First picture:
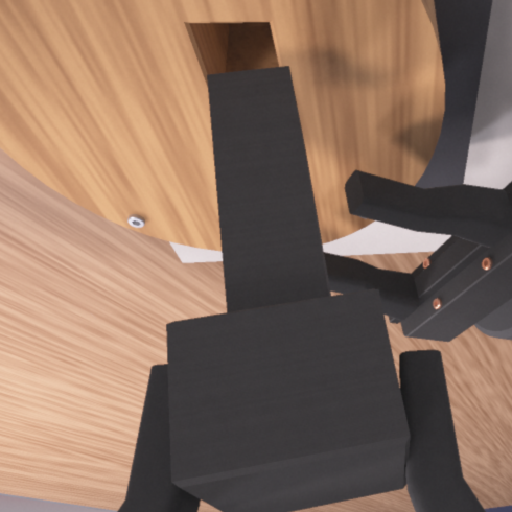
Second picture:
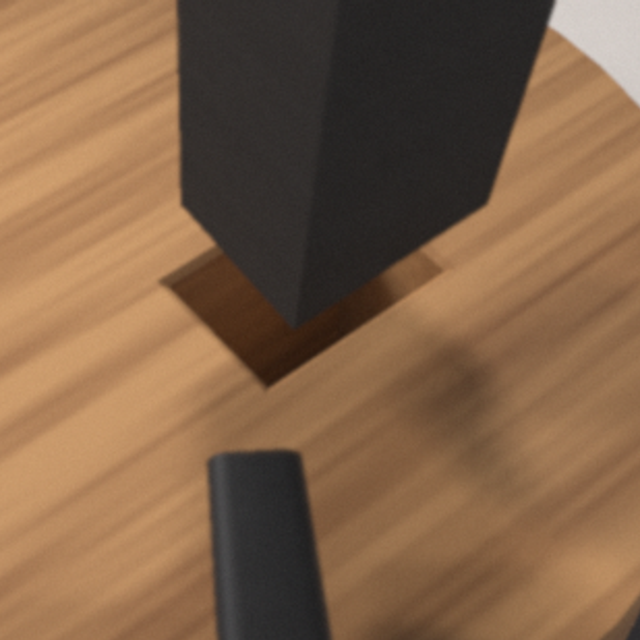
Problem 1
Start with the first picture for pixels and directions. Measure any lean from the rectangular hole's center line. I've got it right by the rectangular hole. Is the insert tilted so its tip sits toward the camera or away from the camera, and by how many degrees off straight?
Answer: Tip away from the camera, 3°
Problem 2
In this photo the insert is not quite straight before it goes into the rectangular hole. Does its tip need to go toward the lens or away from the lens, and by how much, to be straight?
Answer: Toward the lens, 3°
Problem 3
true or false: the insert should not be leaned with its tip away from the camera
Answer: true
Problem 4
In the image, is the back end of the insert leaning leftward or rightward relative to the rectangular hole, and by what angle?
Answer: Rightward, 7°
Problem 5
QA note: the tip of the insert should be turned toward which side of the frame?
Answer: Right
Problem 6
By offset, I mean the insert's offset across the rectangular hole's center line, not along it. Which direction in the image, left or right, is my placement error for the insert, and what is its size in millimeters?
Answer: Right, 5.6 mm
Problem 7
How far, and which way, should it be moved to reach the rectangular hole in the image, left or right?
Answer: 5.6 mm left
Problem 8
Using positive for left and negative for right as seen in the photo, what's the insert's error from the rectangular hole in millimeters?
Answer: -5.6 mm
